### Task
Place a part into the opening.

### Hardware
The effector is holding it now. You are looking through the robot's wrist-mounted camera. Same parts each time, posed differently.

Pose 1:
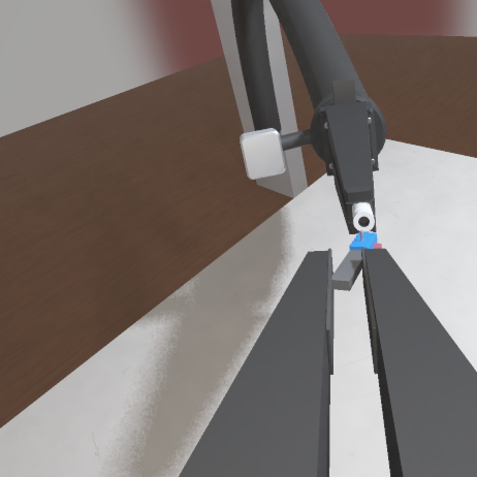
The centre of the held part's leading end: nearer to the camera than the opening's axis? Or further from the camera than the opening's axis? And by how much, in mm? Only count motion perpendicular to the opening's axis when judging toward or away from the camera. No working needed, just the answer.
Further, 2.5 mm
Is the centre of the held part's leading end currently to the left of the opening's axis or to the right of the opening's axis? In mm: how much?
Right, 1.4 mm

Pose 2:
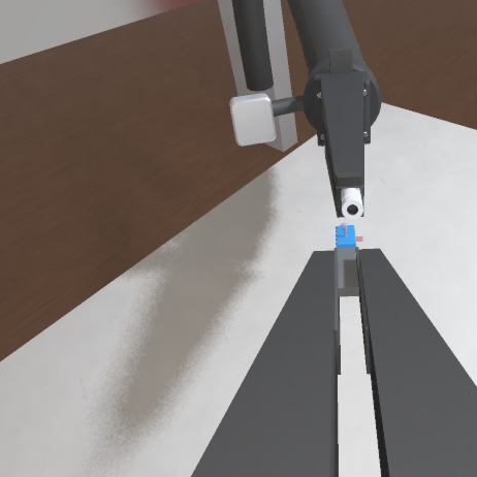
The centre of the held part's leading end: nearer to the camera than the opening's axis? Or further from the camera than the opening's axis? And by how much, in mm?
Further, 3.1 mm
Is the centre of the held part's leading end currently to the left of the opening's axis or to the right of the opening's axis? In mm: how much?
Left, 3.8 mm

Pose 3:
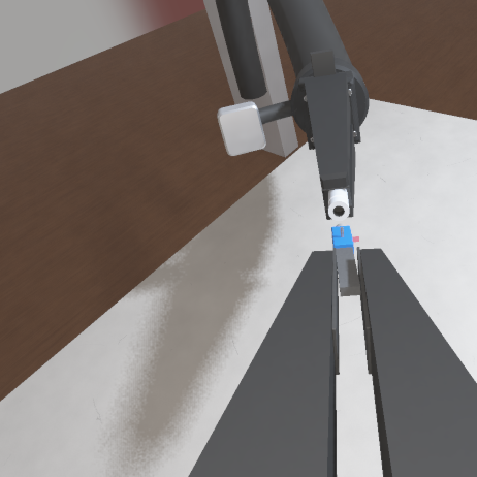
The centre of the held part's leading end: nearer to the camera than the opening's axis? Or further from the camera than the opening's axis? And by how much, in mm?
Further, 3.6 mm
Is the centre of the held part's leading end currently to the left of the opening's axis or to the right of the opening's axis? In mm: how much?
Right, 0.2 mm

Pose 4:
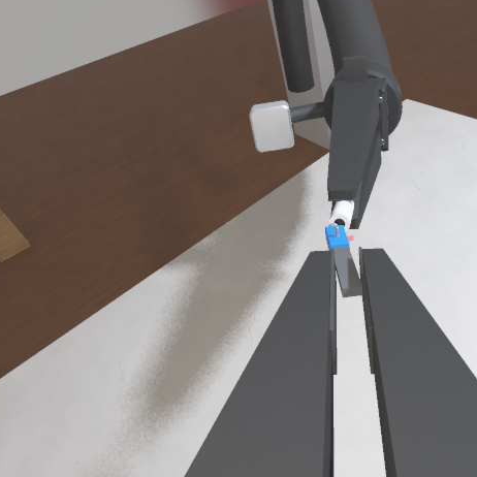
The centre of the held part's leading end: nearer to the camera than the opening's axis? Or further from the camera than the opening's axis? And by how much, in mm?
Nearer, 2.9 mm
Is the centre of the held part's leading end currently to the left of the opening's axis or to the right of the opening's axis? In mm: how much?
Left, 2.2 mm

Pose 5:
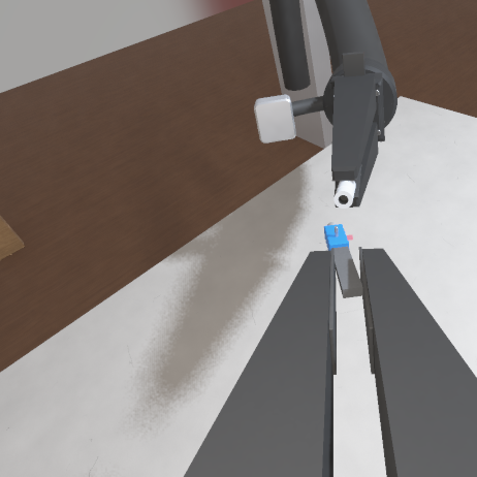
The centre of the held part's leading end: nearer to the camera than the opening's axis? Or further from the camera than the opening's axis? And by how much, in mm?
Nearer, 0.4 mm
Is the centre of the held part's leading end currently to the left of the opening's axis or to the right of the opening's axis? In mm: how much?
Left, 1.7 mm
